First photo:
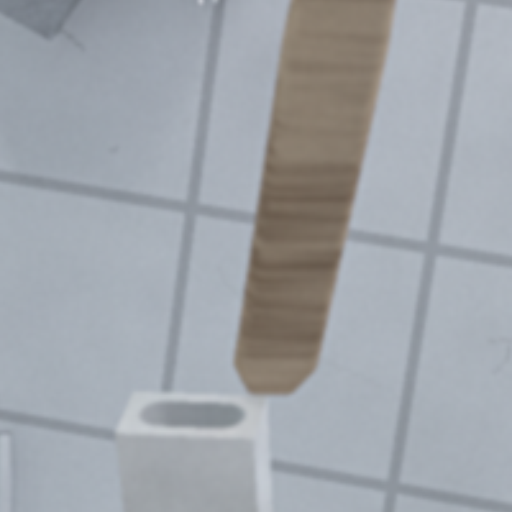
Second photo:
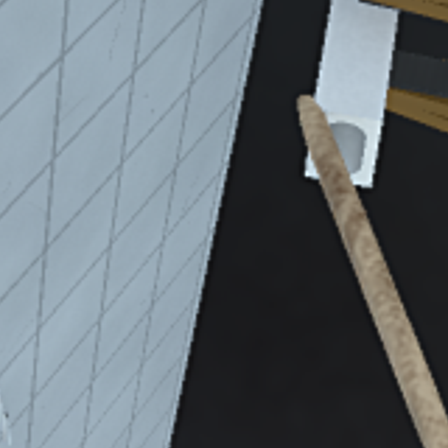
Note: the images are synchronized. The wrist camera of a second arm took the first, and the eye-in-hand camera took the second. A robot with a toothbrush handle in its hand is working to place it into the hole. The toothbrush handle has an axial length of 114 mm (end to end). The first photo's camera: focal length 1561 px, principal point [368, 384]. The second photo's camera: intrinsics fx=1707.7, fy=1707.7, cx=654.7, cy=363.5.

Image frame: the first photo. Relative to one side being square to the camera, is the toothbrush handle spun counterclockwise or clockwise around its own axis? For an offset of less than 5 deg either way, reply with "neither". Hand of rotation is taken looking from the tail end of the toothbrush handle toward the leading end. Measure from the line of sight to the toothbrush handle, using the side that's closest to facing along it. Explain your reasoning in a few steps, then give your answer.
Across its leading end, its midline runs from [245, 388] to [295, 388]
Square to the camera, that would run from [246, 383] to [295, 392]
So it's rolled about 14° counterclockwise
Final answer: counterclockwise
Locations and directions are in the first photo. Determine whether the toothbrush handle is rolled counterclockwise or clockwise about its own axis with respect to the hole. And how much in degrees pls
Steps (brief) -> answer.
Across its leading end, its midline runs from [245, 388] to [295, 388]
Matched to the hole, that would run from [246, 383] to [295, 393]
So it's rolled about 15° counterclockwise
Final answer: counterclockwise, 15 deg
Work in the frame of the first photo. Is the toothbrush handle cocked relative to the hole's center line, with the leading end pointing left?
yes
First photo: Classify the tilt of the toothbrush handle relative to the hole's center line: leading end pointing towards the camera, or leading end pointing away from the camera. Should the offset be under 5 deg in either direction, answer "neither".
away
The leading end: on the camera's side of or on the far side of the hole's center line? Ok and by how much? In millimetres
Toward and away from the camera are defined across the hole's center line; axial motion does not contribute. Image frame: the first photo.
far side, 2.9 mm
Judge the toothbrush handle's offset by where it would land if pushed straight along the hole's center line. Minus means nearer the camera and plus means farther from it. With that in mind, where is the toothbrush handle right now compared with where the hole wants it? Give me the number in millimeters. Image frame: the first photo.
+2.9 mm
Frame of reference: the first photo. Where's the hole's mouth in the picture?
[192, 414]
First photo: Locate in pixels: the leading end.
[271, 388]
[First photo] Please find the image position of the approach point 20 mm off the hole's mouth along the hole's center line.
[177, 221]
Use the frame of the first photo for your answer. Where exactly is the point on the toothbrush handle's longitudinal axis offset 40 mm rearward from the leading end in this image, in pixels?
[329, 79]
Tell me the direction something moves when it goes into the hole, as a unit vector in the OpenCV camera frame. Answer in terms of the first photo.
[0.01, 0.87, 0.50]
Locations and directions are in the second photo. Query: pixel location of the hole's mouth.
[342, 149]
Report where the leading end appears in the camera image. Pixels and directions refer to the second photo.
[307, 110]
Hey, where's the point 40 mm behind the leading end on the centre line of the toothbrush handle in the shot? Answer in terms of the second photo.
[414, 379]
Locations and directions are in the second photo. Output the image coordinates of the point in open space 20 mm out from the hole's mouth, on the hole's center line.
[319, 295]
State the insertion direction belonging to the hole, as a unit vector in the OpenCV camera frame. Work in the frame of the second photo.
[0.04, -0.87, 0.50]
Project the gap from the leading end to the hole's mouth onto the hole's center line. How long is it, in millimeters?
0.7 mm
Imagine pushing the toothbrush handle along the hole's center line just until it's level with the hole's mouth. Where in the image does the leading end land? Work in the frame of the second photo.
[308, 106]
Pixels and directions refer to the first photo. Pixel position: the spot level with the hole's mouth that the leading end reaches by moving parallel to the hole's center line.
[271, 394]
